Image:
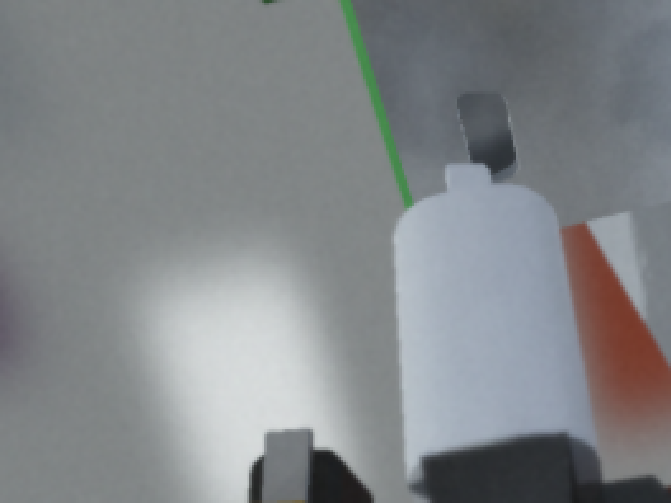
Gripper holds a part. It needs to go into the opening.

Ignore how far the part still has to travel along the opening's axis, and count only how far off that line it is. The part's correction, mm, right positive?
3.6 mm
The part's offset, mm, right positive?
-3.6 mm
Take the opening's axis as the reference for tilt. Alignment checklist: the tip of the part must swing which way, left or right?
left
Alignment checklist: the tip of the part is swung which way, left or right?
right
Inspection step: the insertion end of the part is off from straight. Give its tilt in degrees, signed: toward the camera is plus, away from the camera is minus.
18°
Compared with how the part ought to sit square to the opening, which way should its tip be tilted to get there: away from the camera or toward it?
Away from the camera
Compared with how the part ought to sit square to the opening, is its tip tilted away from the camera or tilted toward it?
Toward it
